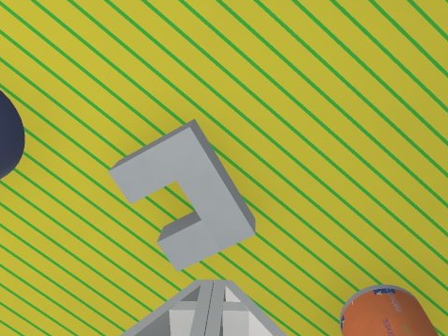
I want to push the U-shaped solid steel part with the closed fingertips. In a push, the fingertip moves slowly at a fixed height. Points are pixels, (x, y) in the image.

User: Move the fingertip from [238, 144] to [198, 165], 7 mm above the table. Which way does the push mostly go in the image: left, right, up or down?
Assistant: left

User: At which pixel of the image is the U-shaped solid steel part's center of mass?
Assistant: [190, 194]

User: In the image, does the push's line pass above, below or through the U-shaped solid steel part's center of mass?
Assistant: Above it

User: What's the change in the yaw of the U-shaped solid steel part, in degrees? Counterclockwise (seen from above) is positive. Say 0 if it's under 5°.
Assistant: 22
